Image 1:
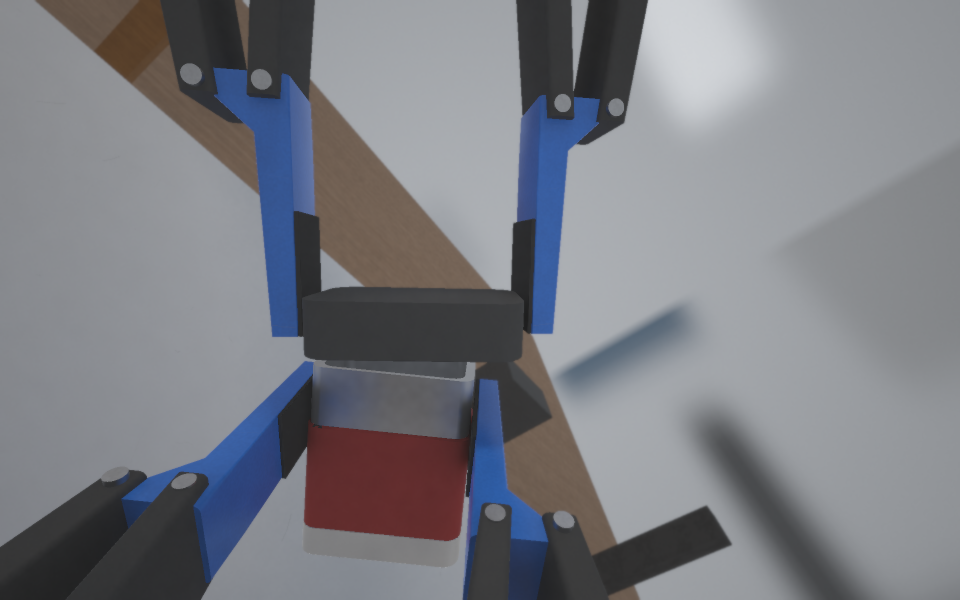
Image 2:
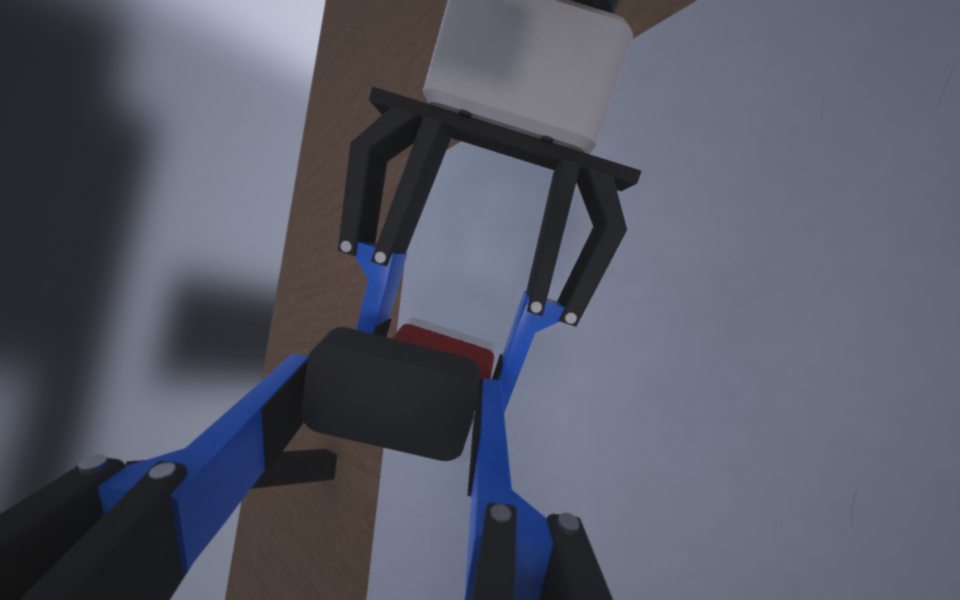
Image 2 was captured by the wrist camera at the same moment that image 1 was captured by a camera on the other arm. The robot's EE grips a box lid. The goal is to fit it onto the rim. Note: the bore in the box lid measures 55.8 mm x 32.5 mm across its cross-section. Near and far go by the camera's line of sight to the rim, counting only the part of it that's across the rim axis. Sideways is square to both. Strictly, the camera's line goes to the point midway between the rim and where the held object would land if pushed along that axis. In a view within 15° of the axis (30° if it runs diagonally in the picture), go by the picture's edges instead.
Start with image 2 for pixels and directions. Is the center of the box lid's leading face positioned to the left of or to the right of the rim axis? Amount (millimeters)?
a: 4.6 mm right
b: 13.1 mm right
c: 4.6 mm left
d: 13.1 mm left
d

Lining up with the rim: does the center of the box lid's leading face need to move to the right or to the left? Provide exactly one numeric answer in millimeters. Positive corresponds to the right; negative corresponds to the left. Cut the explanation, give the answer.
13.1

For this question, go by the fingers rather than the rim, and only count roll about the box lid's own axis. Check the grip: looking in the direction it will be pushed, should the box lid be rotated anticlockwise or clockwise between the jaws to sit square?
It should be rotated anticlockwise between the jaws.

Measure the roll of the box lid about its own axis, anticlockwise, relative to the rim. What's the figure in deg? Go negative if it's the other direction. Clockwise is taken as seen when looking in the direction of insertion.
2

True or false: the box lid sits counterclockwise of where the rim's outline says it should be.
True.

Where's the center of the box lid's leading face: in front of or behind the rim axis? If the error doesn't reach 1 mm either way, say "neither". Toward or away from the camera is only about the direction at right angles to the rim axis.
In front

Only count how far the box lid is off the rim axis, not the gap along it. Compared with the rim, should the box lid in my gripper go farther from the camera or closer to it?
It should go farther from the camera.
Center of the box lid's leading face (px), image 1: (419, 344)
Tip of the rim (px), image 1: (401, 360)
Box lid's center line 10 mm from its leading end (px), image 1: (419, 312)
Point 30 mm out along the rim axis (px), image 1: (407, 278)
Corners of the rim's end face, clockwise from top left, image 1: (308, 365), (341, 342), (476, 356), (474, 382)
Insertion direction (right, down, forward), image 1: [-0.10, 0.98, 0.14]
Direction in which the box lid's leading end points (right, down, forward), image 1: [-0.02, 0.99, 0.13]
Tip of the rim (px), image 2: (415, 419)
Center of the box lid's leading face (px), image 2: (398, 382)
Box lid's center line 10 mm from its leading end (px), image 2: (392, 397)
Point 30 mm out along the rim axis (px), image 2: (394, 466)
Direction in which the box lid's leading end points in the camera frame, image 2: [0.03, -0.32, 0.95]
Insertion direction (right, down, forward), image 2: [0.11, -0.29, 0.95]
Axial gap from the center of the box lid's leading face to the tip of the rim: 12.7 mm
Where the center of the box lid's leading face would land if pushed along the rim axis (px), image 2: (407, 368)
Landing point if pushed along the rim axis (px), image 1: (416, 384)
